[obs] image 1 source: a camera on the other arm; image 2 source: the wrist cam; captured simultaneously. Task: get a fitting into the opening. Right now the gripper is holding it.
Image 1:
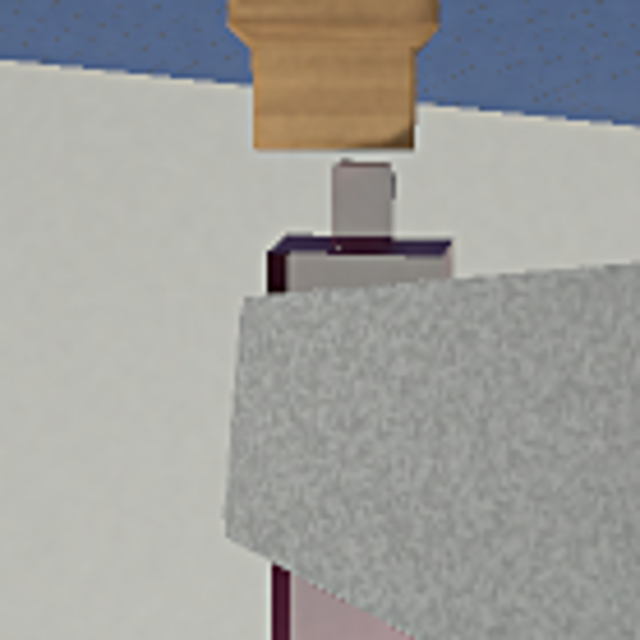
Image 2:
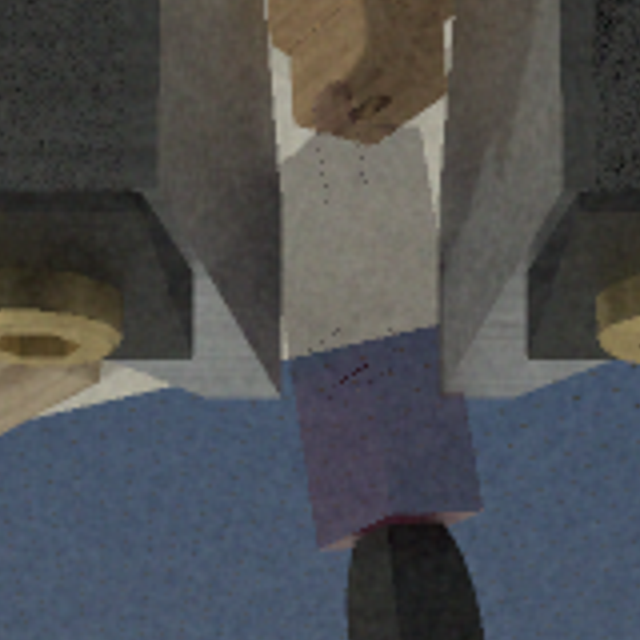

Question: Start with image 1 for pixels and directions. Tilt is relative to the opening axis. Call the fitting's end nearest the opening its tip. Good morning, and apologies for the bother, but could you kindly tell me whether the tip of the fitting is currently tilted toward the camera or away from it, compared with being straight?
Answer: Toward

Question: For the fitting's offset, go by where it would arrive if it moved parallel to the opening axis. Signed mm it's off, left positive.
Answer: -2 mm

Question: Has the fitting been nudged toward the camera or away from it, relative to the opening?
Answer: Toward it
